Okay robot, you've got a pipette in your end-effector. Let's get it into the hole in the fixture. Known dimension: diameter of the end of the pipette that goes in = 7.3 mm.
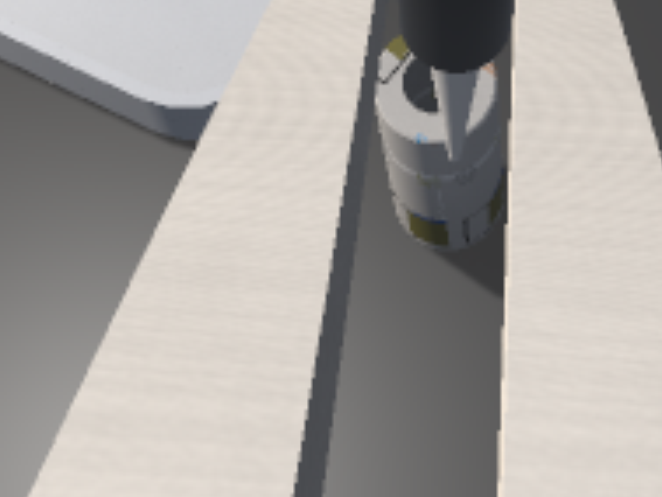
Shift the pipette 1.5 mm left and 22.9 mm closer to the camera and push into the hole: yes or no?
No. That move goes the wrong way. Tilt the pipette's upper end 2.1° left and 2.3° farther from the camera, pivoting on its bottom. Shift the pipette 1.5 mm left and 22.9 mm farther from the camera. Then push it straight in.
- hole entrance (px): (435, 81)
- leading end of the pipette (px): (454, 156)
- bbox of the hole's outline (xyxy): [402, 50, 467, 113]
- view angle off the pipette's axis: 18.1°
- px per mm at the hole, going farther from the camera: 6.4
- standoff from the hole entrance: 30.7 mm
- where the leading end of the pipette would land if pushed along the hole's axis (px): (463, 234)
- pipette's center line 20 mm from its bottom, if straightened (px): (448, 96)
